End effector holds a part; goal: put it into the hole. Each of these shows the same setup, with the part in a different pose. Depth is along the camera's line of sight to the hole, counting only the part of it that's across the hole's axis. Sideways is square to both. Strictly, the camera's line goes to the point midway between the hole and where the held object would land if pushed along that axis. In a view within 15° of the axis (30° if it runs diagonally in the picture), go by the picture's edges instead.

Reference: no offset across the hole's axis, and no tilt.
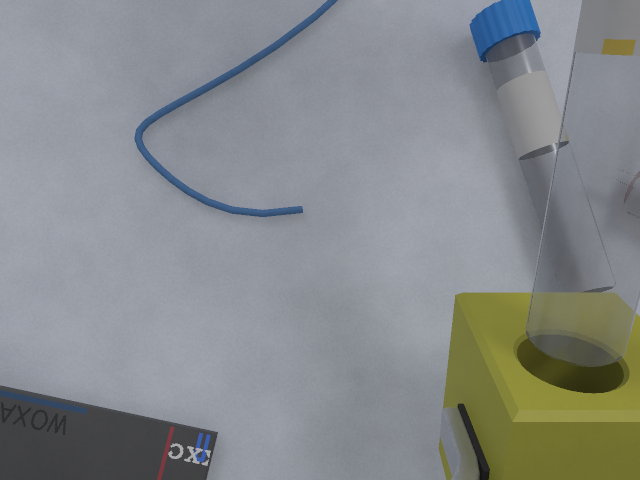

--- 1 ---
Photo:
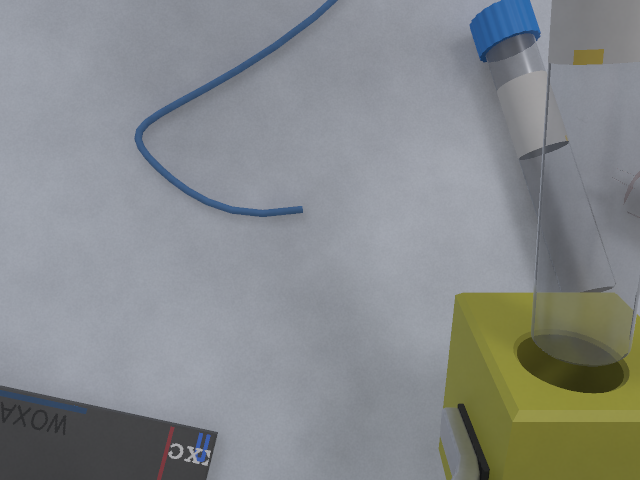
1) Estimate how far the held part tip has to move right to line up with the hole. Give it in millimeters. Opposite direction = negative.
-1
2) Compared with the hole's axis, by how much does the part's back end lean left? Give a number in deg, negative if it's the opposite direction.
5
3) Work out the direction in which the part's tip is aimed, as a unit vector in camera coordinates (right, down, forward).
[0.09, 0.92, 0.39]

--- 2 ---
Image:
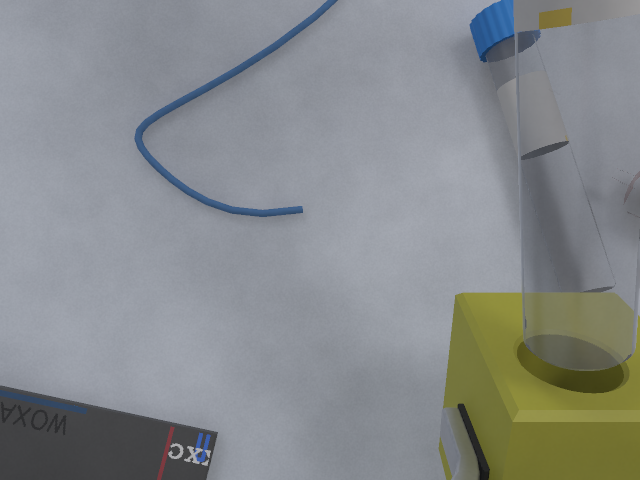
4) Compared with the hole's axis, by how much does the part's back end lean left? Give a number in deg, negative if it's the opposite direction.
9
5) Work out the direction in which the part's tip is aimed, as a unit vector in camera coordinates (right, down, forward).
[0.16, 0.92, 0.36]

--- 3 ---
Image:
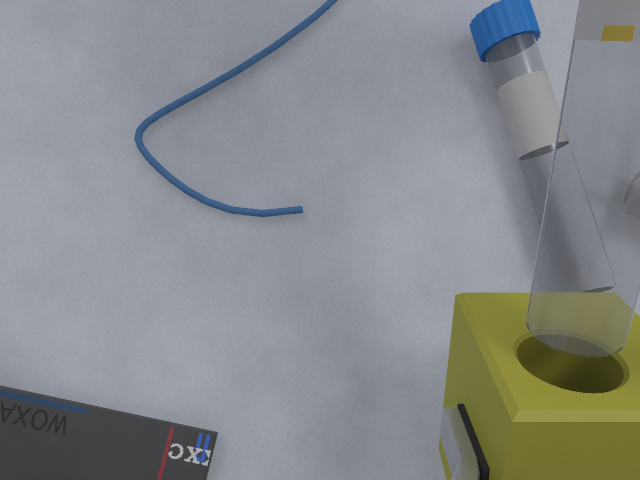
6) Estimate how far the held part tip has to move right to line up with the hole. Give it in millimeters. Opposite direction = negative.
0
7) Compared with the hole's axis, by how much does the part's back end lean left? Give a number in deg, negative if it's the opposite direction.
0
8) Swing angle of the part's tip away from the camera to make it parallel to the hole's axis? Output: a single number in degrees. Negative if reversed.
0
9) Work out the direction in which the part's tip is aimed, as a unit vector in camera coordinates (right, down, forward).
[0.00, 0.92, 0.40]

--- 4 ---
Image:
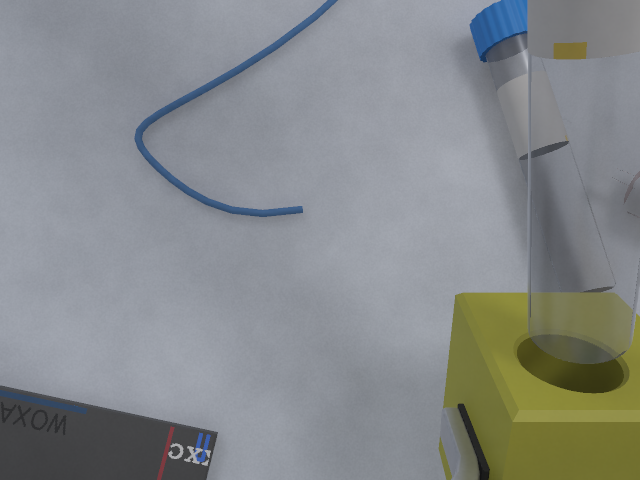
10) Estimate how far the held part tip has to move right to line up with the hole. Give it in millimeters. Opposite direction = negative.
-1
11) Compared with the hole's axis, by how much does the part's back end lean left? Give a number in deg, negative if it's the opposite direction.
6
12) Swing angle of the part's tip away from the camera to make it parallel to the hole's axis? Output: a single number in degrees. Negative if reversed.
-11
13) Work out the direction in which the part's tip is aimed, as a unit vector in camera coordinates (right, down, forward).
[0.19, 0.85, 0.49]

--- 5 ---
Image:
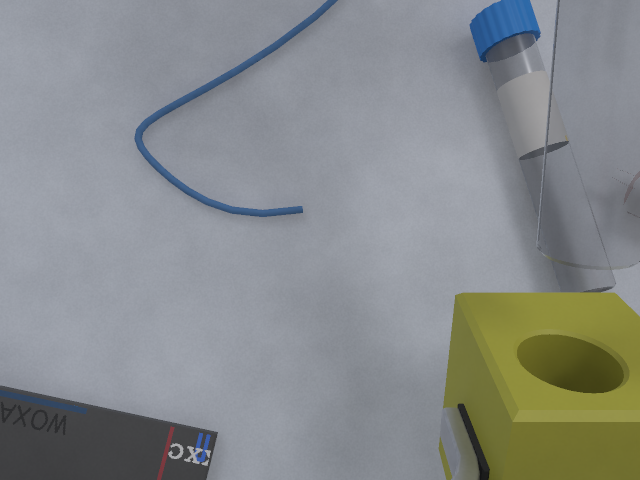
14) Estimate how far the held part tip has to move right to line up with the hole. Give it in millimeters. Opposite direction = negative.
1
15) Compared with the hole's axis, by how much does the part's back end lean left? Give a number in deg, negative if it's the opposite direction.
5
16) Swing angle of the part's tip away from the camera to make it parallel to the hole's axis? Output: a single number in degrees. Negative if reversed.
3
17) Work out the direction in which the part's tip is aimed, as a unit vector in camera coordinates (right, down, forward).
[0.05, 0.95, 0.32]

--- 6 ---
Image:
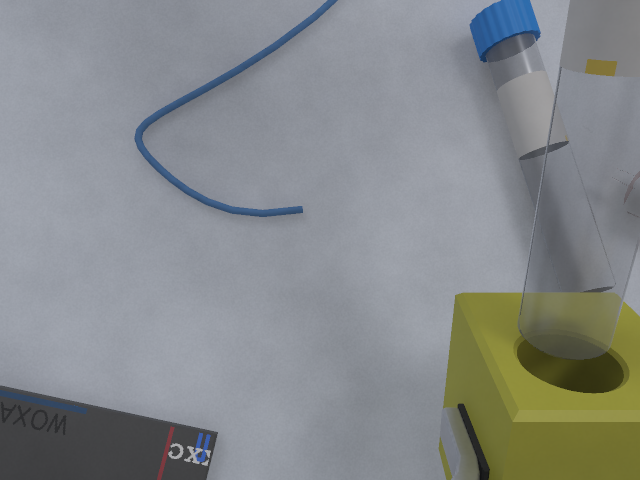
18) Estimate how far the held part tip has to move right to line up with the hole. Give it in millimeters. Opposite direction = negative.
2
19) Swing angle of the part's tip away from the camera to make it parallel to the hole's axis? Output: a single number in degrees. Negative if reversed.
-5
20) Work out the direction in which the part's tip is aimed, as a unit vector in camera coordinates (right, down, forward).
[0.04, 0.88, 0.48]

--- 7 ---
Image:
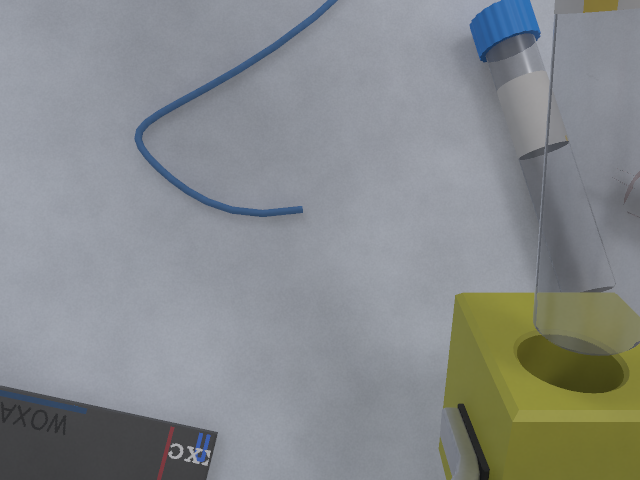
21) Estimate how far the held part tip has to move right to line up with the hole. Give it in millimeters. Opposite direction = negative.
-2
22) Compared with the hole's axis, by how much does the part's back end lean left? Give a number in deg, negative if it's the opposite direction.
5
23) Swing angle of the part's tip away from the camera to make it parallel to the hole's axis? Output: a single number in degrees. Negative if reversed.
-3
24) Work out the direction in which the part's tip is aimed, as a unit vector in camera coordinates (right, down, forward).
[0.09, 0.91, 0.40]
